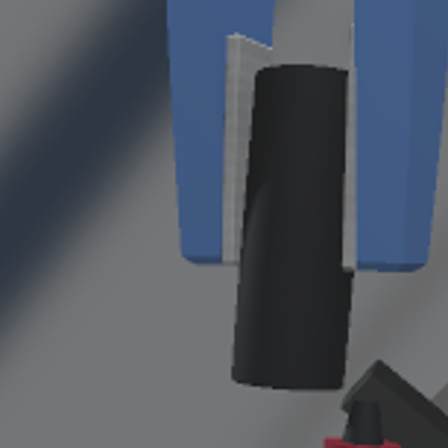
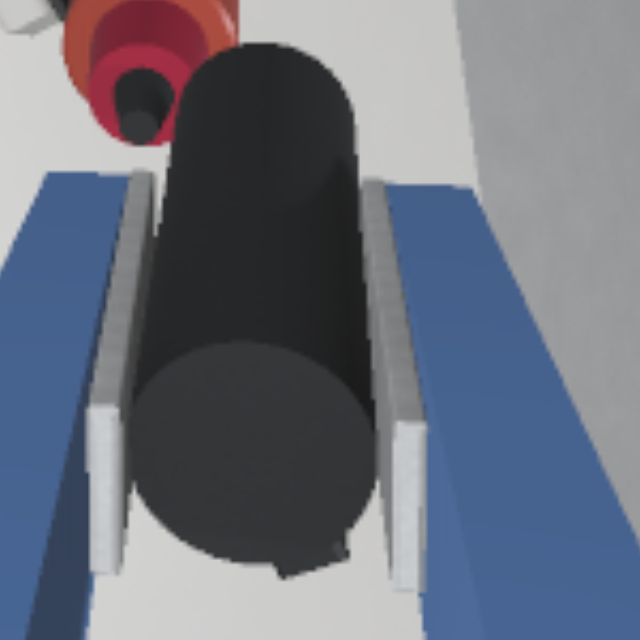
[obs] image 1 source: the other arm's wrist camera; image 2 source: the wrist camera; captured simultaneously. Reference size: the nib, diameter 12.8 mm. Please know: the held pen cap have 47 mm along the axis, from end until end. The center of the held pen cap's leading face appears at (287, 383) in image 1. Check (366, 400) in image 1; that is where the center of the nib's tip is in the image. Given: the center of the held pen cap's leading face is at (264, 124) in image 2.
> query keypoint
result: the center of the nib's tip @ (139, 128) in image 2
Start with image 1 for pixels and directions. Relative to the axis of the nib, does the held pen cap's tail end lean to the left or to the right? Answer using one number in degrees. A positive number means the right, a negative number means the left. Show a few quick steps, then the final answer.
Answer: Leading end at (287, 383)
30 mm back along its center line: (303, 186)
If it were straight, that would be at (302, 187)
The difference has a component of 1.8 px to the right
At about 6.71 px/mm, that's 1.8 / 6.71 = 0.3 mm
Its tail end leans asin(0.3 / 30) = 1° that way, so its leading end points to the left
So: 1
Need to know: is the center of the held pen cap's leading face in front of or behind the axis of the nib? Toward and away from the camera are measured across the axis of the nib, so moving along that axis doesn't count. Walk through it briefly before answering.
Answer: Image 1: leading end at (287, 383), nib at (366, 400)
Image 2: leading end at (264, 124), nib at (139, 128)
Let g be the gap along the axis, d the offset away from image 1's camera, and s the offset to the right in image 1
s ≈ -11.9 mm
In image 1 it looks 1.6 mm out along the axis: 1.0 g + 0.08 d = 1.6
In image 2 it looks -2.2 mm out along the axis: 0.5 g + 0.74 d + 0.44 s = -2.2
Solving: g = 1.3 mm, d = 3.2 mm
So: behind
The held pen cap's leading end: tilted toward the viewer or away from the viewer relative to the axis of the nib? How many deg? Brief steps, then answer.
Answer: If it were straight, the held pen cap would be seen about 86° from end-on
It's seen about 84° from end-on
Its tail end leans 86 - 84 = 2° toward the viewer, so its leading end points away from the viewer
So: away, 2°
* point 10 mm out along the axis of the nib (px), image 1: (371, 333)
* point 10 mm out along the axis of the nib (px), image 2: (131, 184)
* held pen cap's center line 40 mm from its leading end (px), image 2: (253, 391)
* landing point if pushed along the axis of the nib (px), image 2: (264, 116)
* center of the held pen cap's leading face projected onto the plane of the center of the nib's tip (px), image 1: (286, 392)
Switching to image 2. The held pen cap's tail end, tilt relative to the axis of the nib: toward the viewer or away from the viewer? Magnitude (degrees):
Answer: toward, 2°
